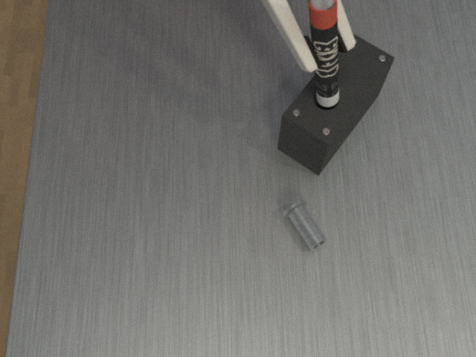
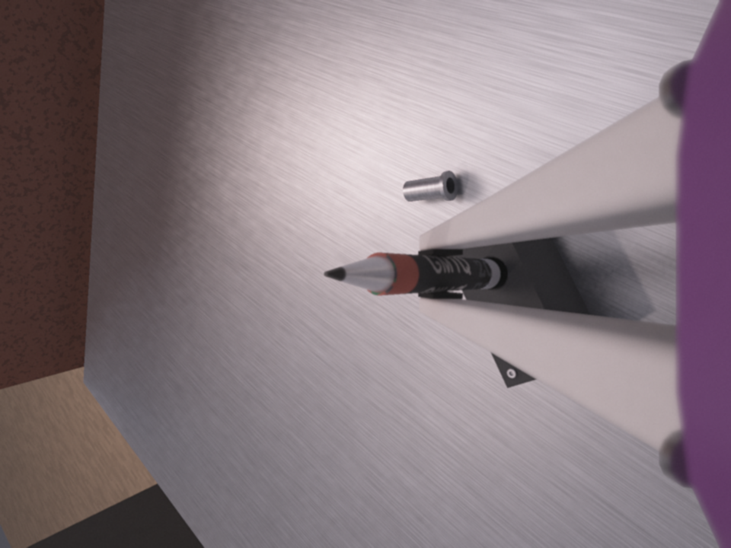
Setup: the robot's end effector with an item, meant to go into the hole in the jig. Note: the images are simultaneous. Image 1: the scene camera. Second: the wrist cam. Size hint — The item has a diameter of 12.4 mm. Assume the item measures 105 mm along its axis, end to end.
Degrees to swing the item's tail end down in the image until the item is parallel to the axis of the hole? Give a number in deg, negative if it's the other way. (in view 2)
7

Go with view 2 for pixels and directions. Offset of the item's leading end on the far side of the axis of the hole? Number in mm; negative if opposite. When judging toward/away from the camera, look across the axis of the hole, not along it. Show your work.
View 2: leading end at (486, 273), hole at (491, 273)
View 1: leading end at (327, 98), hole at (326, 98)
Let g be the gap along the axis, d the offset away from view 2's camera, and s the offset downward in view 2
s ≈ -0.4 mm
In view 2 it looks 2.1 mm out along the axis: 0.46 g + 0.89 d = 2.1
In view 1 it looks 0.6 mm out along the axis: 0.53 g - 0.38 d + 0.75 s = 0.6
Solving: g = 2.5 mm, d = 1.1 mm
Final answer: 1.1

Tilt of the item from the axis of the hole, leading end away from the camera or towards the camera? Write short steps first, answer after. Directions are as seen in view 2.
Leading end at (486, 273)
50 mm back along its center line: (430, 273)
If it were straight, that would be at (420, 295)
The difference has a component of 15.4 px towards the camera
At about 2.43 px/mm, that's 15.4 / 2.43 = 6.3 mm
Its tail end leans asin(6.3 / 50) = 7° that way, so its leading end points away from the camera
Final answer: Away
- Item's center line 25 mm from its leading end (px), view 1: (326, 73)
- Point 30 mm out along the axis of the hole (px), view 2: (456, 285)
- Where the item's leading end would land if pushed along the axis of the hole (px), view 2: (489, 273)
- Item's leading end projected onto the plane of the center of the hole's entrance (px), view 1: (327, 100)

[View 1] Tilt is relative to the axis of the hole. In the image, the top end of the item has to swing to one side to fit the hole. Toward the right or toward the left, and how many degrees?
Toward the right, 10°

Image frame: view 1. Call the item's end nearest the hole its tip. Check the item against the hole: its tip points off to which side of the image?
Right
